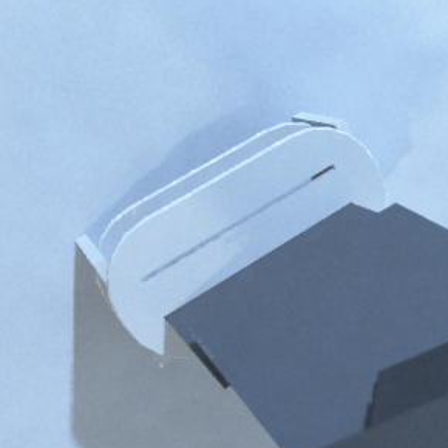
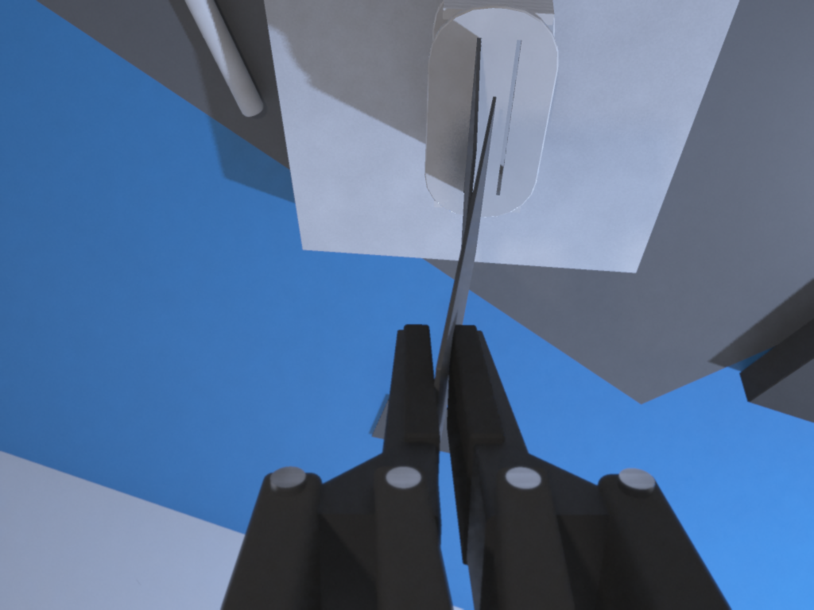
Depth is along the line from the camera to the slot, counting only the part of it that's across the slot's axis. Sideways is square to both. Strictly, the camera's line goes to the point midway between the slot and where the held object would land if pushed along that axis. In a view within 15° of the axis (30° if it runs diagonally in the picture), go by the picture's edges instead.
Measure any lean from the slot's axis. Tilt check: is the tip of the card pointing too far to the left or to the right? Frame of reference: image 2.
right
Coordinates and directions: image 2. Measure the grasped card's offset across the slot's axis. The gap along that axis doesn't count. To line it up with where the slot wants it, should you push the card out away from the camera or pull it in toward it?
Pull in
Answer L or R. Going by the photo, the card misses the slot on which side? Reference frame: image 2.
L
